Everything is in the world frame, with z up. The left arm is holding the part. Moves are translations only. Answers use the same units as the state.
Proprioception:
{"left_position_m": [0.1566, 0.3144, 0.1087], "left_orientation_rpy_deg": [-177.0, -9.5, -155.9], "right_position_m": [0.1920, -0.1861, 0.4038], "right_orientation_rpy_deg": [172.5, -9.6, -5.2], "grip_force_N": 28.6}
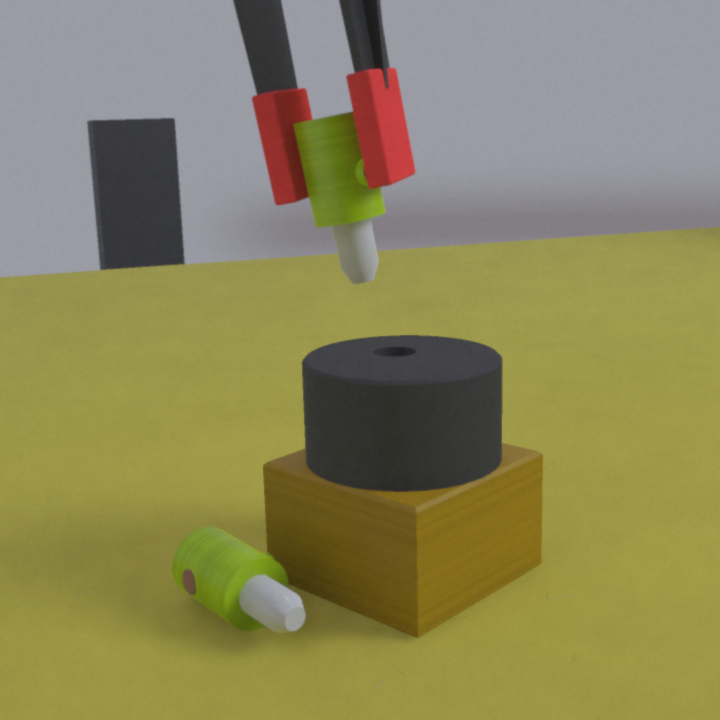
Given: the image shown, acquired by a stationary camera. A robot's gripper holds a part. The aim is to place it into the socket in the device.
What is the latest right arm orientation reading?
[172.5, -9.6, -5.2]
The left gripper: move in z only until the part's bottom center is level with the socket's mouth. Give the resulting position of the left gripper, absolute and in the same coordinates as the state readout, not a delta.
[0.1566, 0.3144, 0.0886]
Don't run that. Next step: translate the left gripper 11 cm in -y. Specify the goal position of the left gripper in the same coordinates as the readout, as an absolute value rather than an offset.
[0.1566, 0.2044, 0.1087]
